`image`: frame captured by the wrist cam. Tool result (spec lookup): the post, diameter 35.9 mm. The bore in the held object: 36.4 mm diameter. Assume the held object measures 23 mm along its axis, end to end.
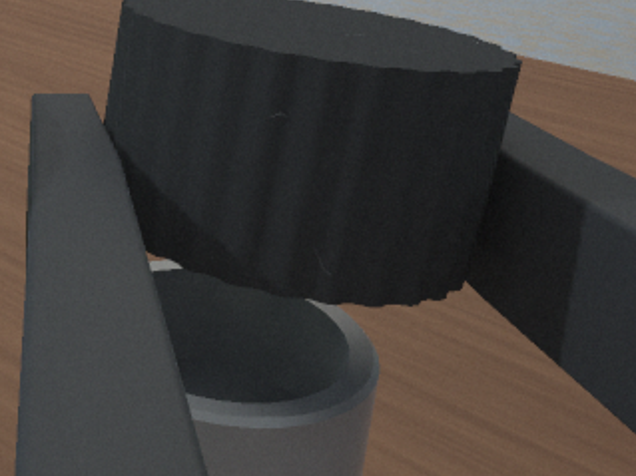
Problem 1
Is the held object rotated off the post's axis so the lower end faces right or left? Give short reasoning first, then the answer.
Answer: Lower end at (270, 225)
20 mm back along its center line: (304, 55)
If it were straight, that would be at (292, 57)
The difference has a component of 12.9 px right
At about 9.85 px/mm, that's 12.9 / 9.85 = 1.3 mm
Its upper end leans asin(1.3 / 20) = 4° that way, so its lower end points left
=> Left
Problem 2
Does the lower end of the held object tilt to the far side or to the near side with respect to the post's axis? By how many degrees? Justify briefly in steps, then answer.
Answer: Lower end at (270, 225)
20 mm back along its center line: (304, 55)
If it were straight, that would be at (292, 57)
The difference has a component of 5.3 px to the far side
At about 2.56 px/mm, that's 5.3 / 2.56 = 2.1 mm
Its upper end leans asin(2.1 / 20) = 6° that way, so its lower end points to the near side
=> 6 degrees to the near side
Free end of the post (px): (217, 328)
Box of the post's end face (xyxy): [70, 260, 373, 416]
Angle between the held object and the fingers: 94 degrees
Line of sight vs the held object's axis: 71 degrees
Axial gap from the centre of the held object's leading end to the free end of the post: 14.0 mm
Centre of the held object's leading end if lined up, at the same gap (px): (228, 221)
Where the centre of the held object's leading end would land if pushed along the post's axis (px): (257, 333)
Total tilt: 7 degrees
